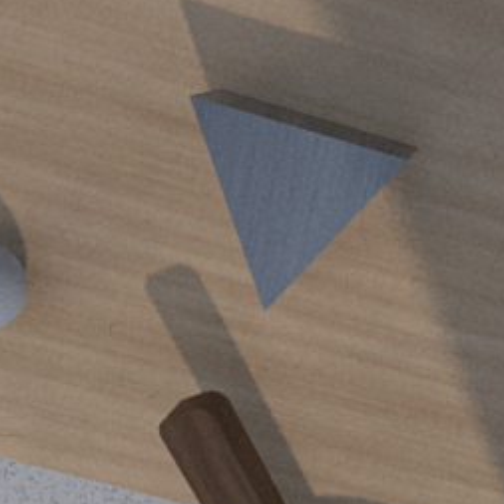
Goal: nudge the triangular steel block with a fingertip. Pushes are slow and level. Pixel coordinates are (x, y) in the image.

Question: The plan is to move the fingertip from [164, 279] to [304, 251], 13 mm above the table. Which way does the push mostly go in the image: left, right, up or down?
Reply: right

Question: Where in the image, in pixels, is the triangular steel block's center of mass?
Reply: [298, 184]

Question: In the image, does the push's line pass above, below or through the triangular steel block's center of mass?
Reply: Below it

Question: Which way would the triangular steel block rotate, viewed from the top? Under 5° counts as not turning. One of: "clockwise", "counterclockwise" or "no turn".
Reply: counterclockwise
